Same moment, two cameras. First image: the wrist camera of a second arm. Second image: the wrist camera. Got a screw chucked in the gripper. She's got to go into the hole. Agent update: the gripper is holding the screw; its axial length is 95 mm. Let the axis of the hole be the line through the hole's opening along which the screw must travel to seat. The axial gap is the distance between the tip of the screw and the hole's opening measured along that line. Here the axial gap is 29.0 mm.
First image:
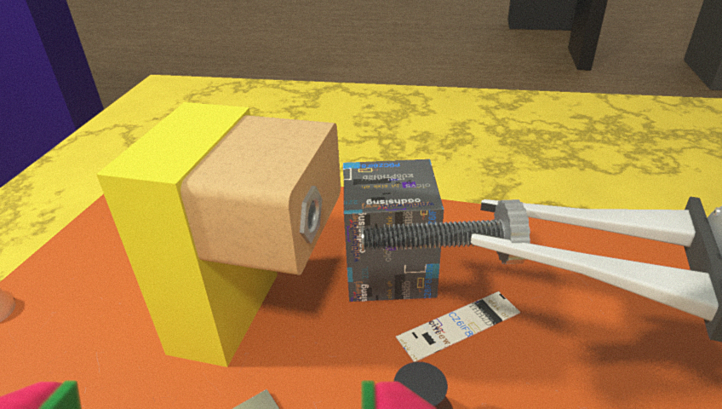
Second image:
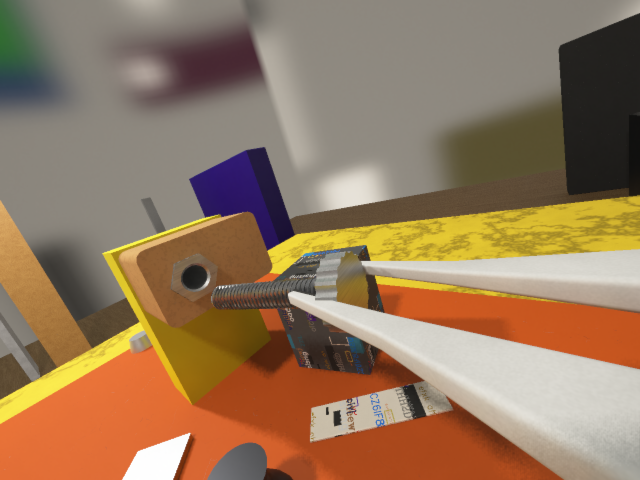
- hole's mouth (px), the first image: (313, 215)
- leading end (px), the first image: (361, 238)
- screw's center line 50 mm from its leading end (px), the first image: (445, 234)
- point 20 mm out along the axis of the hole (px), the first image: (345, 219)
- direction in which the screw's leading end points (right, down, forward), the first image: [-1.00, 0.04, -0.01]
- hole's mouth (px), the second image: (196, 277)
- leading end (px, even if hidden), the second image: (220, 297)
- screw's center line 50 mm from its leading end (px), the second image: (280, 294)
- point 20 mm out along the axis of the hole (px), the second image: (207, 279)
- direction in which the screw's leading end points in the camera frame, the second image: [-0.86, 0.14, 0.49]
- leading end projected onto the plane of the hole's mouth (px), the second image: (202, 292)
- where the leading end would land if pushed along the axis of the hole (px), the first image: (315, 232)
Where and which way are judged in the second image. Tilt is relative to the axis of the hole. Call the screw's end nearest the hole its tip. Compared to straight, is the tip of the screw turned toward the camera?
Yes
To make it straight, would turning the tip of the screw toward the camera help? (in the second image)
No
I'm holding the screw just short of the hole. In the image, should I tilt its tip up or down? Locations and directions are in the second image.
Up
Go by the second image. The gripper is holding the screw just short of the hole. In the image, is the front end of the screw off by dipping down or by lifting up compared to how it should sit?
down
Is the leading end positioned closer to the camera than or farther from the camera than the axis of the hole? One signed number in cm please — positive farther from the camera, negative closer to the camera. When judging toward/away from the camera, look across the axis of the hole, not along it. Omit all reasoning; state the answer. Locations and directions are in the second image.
+0.80
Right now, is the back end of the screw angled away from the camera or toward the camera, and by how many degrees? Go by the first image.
Away from the camera, 12 degrees
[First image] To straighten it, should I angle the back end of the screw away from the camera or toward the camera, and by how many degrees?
Toward the camera, 12 degrees
